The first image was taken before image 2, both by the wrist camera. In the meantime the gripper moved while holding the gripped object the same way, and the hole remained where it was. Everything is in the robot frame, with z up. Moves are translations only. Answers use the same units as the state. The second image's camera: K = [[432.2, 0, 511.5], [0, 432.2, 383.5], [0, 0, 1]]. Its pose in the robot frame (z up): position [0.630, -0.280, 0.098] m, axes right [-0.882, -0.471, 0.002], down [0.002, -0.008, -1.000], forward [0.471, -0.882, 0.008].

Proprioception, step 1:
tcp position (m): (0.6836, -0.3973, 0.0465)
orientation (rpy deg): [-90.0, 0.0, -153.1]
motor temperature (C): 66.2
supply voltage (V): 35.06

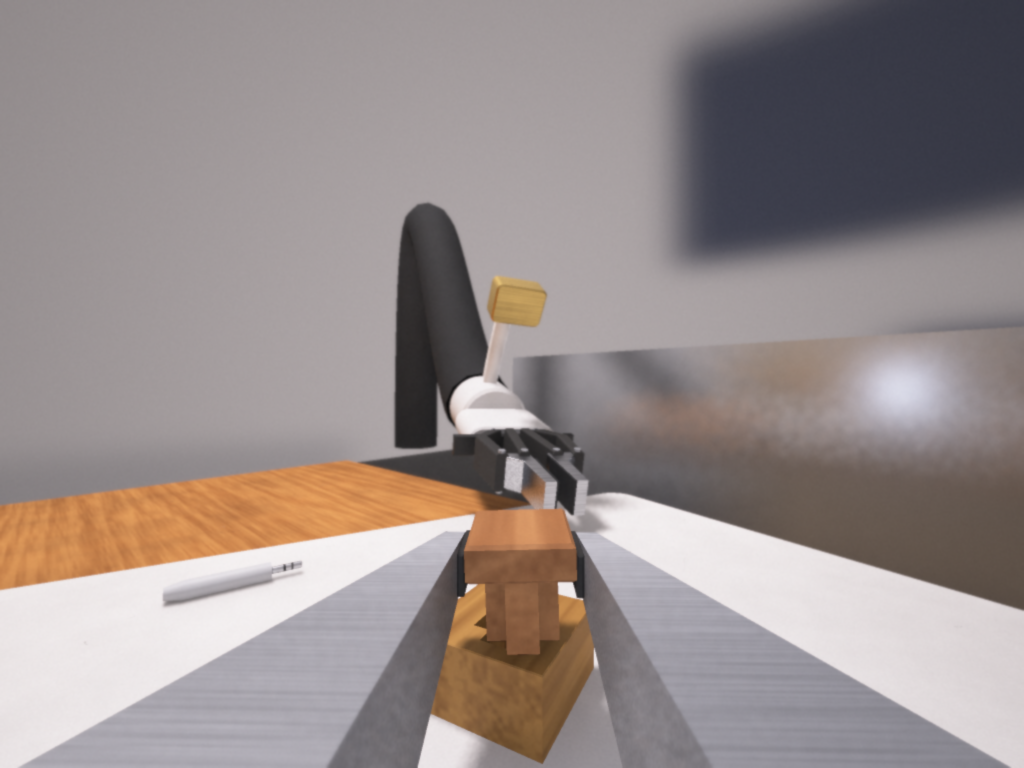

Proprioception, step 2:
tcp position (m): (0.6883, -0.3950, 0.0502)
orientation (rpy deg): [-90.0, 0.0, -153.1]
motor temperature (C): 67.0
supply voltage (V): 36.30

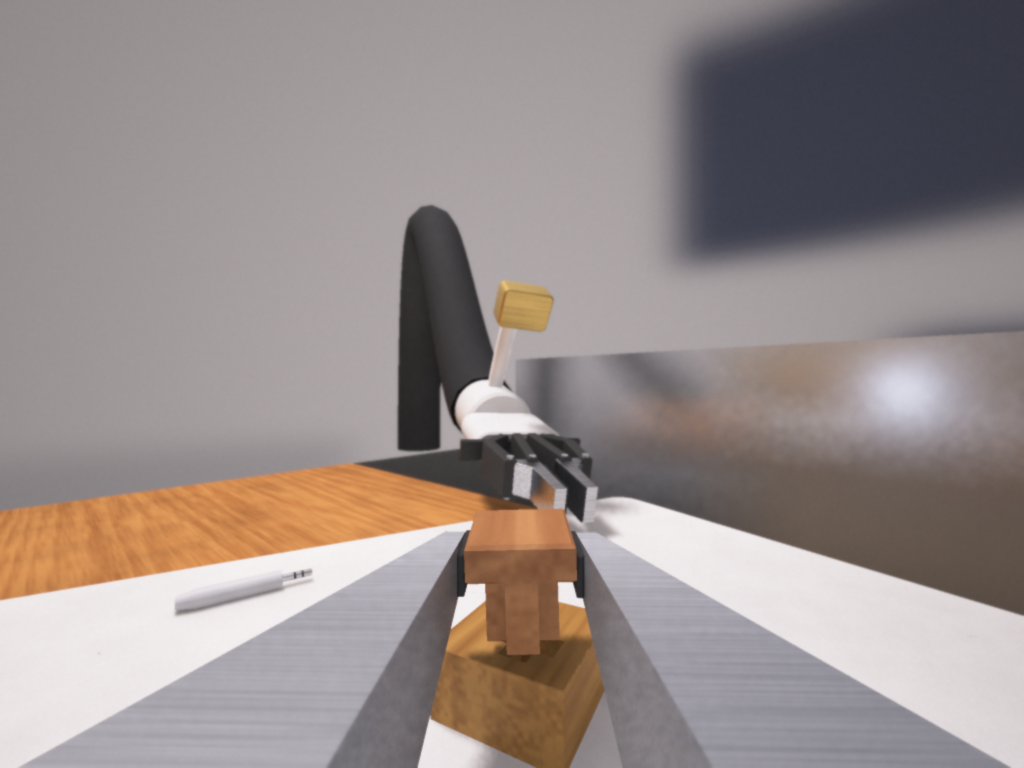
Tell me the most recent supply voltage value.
36.30 V
